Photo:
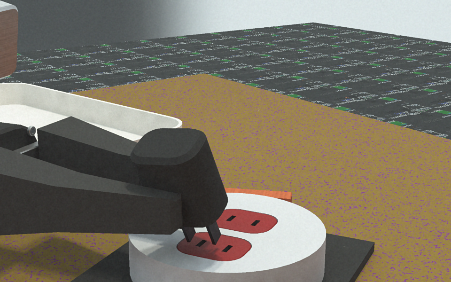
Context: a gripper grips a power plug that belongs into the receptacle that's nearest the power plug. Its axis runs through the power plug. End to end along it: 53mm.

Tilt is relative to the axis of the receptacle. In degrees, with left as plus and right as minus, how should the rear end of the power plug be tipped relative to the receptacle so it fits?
-16.3°
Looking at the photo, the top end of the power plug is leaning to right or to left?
left
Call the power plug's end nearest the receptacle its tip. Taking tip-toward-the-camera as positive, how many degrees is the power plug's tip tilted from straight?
-17.7 degrees
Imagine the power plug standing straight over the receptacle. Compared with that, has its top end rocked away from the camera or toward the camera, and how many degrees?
Toward the camera, 17.7 degrees.
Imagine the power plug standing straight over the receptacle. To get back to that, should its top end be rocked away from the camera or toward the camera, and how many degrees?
Away from the camera, 17.7 degrees.
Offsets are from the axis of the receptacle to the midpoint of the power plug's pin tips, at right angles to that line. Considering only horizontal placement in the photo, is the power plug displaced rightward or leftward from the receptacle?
It's displaced leftward.
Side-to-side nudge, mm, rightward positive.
4.3 mm
